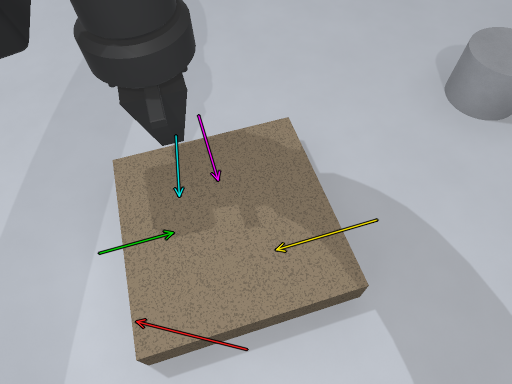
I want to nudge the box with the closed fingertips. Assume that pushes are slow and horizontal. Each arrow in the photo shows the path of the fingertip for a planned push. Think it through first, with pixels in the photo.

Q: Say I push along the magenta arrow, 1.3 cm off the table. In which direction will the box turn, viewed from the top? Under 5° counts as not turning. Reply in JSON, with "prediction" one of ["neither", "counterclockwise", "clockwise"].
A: Center of mass: (228, 224)
Path: (198, 115) to (218, 180)
Looking along the push, its line passes 0.2 cm left of the center of mass.
That leaves almost no lever to turn it.
Answer: {"prediction": "neither"}
